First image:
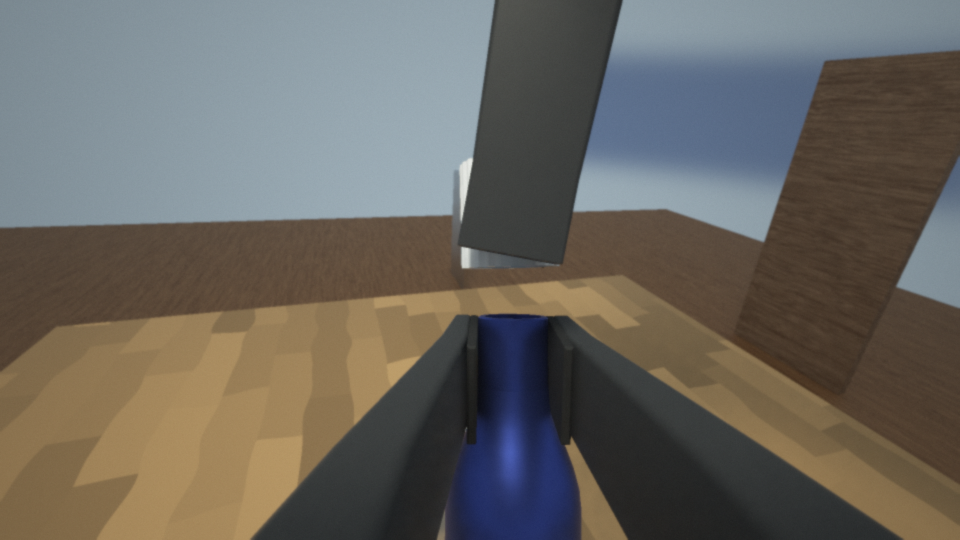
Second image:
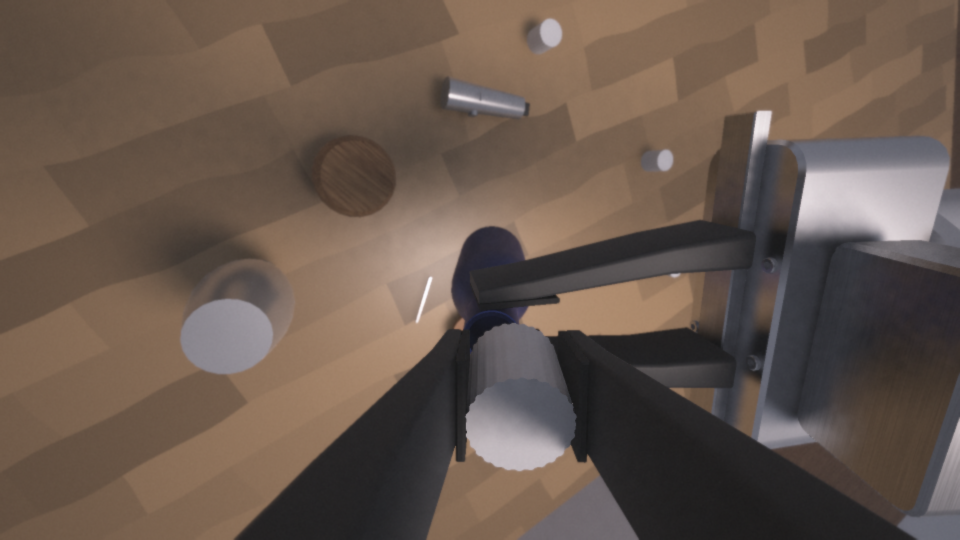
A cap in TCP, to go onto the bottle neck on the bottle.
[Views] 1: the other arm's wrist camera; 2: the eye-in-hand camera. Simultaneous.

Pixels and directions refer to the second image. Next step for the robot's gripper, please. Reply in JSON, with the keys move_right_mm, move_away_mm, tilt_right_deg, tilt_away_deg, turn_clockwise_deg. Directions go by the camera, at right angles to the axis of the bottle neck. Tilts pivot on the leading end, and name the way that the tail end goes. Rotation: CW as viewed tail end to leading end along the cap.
{"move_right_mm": -5.7, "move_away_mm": -1.3, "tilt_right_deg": -1, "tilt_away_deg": -2, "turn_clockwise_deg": 0}
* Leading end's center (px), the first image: (510, 267)
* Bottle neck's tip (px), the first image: (512, 316)
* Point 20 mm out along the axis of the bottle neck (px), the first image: (513, 238)
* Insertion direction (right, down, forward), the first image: [-0.01, 1.00, -0.06]
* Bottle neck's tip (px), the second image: (491, 338)
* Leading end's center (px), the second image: (512, 362)
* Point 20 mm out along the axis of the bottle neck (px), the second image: (491, 374)
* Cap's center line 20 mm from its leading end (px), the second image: (518, 411)
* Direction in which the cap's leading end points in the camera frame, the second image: [0.01, -0.30, 0.96]
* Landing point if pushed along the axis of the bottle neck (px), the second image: (510, 341)
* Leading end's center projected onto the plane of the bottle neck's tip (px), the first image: (510, 318)
